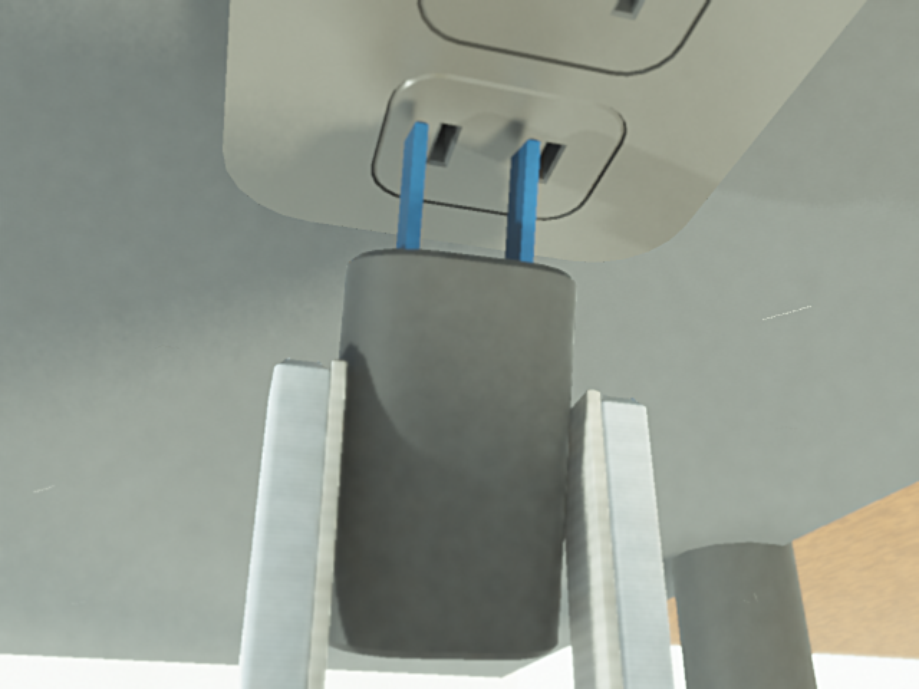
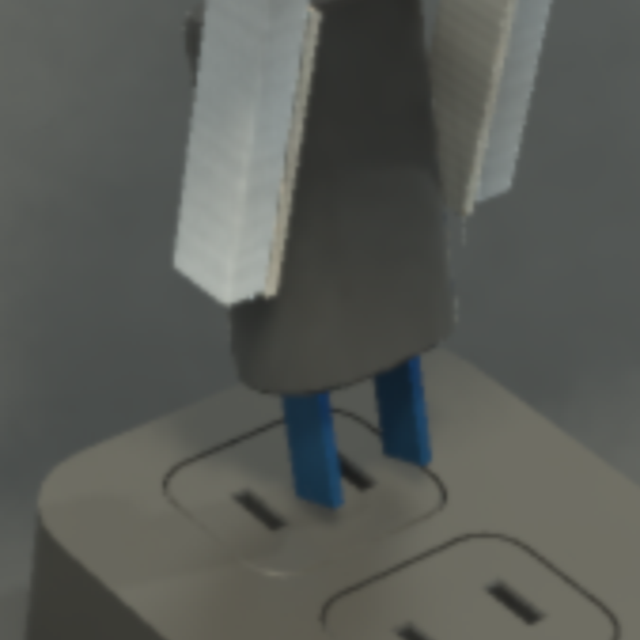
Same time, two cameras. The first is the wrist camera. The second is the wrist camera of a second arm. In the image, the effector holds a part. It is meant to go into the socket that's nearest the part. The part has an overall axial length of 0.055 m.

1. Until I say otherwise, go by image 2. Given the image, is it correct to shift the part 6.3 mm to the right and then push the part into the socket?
No. That move goes the wrong way. Swing the part's tail end 17° to the right and 14° toward the viewer, pivoting on its tip. Shift the part 6.3 mm to the left. Then guide it straight in.
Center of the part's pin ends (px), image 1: [471, 138]
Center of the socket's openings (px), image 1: [495, 154]
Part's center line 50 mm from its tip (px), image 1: [440, 593]
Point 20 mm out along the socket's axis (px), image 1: [498, 297]
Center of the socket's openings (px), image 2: [304, 489]
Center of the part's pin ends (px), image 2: [364, 481]
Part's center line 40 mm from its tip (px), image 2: [317, 131]
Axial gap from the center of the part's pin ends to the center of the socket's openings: 2.4 mm
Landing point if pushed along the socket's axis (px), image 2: [361, 498]
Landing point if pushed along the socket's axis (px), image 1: [471, 122]
